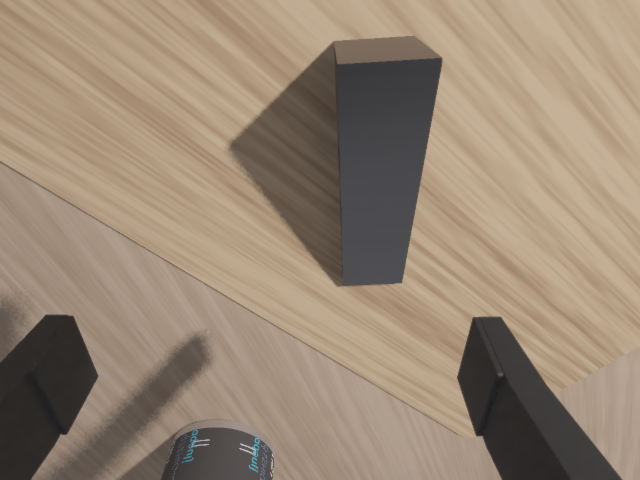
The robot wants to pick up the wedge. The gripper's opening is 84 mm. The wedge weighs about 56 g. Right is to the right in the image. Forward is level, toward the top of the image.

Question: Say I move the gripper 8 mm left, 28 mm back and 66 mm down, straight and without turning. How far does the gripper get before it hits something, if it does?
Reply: All the way

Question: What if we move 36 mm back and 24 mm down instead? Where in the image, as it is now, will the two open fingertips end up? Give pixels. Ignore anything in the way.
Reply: (155, 371) and (422, 372)

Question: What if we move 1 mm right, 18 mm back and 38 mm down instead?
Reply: (162, 296) and (424, 297)

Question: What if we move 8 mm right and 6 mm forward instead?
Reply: (116, 327) and (505, 329)

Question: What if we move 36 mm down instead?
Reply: (143, 255) and (429, 256)
